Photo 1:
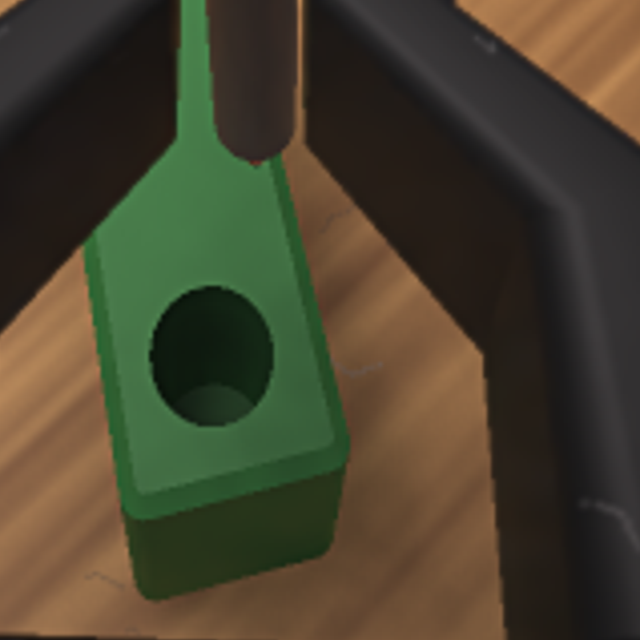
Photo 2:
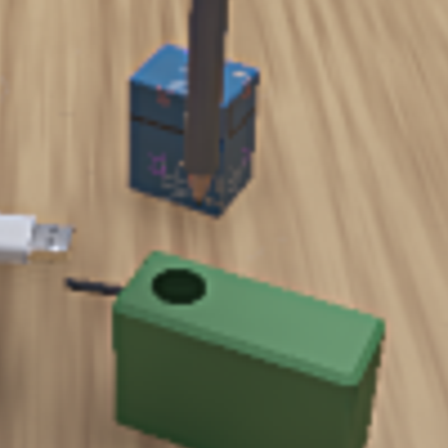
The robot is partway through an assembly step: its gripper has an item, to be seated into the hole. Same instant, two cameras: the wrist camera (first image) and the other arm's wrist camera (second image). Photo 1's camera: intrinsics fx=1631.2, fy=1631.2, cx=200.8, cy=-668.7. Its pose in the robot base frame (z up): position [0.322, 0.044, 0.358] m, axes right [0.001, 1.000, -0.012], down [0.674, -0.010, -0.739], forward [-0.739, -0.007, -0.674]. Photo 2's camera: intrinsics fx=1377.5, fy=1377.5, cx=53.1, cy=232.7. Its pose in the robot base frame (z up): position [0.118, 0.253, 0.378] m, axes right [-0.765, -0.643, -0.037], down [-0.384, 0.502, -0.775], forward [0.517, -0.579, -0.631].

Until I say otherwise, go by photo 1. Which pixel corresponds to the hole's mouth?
[211, 354]
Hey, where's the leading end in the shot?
[256, 163]
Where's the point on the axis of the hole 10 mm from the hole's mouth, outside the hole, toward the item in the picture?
[211, 325]
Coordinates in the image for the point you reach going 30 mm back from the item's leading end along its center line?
[252, 30]
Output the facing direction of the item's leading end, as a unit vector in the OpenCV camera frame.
[0.03, 0.74, 0.67]
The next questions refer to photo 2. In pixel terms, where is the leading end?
[198, 205]
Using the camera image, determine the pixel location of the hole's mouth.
[179, 286]
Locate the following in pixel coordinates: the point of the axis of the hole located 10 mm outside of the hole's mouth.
[179, 255]
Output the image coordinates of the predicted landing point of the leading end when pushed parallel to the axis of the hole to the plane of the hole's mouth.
[194, 310]
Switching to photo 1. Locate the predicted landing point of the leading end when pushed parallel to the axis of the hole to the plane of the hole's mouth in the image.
[253, 274]
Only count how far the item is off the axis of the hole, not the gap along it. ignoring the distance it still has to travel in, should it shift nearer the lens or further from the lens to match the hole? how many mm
nearer the lens, 8.2 mm
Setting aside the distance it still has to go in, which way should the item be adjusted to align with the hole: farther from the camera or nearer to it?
Nearer
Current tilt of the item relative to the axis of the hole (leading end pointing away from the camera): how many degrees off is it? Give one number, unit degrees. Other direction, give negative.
0
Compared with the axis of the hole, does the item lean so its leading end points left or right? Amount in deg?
right, 1°
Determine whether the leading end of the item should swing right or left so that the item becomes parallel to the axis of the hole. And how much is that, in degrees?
left, 1°
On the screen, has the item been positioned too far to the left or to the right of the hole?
It has been positioned too far to the right.
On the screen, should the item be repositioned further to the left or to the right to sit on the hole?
It should be repositioned further to the left.
